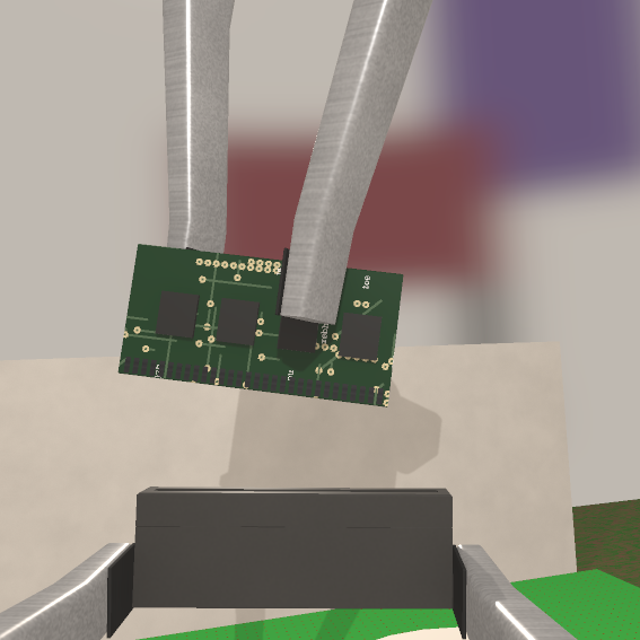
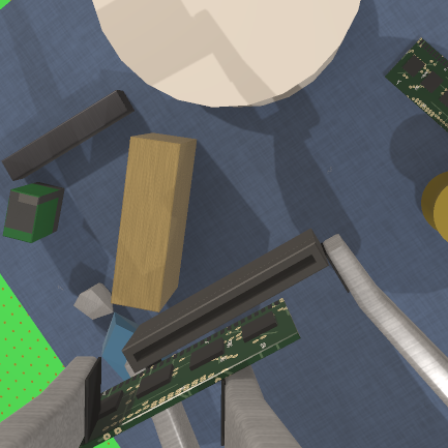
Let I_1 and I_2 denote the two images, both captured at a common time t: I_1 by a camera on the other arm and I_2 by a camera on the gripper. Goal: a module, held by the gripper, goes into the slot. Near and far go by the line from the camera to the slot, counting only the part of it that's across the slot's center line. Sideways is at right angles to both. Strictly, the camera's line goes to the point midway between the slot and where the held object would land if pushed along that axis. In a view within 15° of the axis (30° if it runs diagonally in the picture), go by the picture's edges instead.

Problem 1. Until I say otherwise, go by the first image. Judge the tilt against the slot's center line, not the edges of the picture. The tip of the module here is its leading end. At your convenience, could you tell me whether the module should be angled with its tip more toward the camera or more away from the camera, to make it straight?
Toward
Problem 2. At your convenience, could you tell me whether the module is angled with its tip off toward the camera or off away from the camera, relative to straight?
Away
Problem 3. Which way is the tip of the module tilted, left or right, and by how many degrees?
Left, 6.5 degrees
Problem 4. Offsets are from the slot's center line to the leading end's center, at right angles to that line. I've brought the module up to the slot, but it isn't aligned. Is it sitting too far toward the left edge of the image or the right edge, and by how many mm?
The left edge, 10.4 mm
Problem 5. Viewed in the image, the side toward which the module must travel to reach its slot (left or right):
Right
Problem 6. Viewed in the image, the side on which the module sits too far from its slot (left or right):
Left
